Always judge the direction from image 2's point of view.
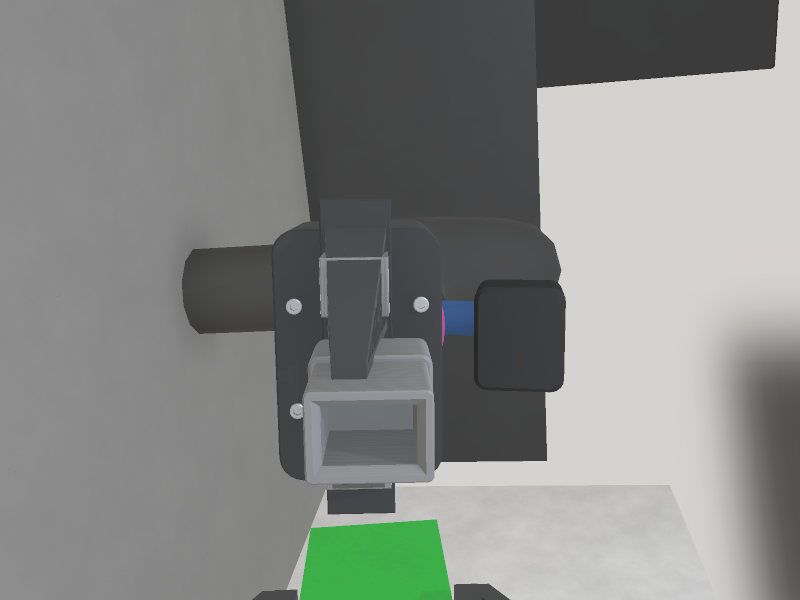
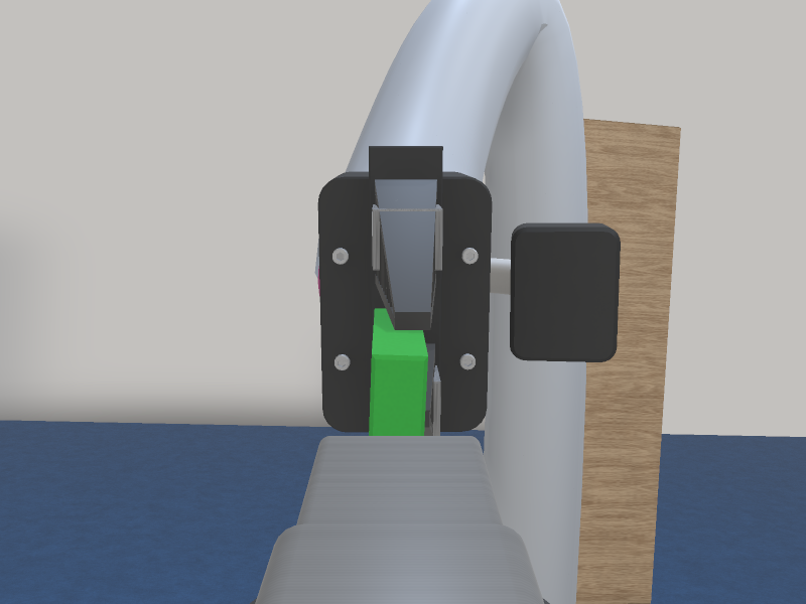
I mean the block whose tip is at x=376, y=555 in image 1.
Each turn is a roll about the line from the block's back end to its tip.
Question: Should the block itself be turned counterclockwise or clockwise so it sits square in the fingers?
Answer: counterclockwise
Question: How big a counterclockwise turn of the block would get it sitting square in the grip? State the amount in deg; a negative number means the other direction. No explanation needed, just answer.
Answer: 2
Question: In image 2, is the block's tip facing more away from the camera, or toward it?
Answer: toward
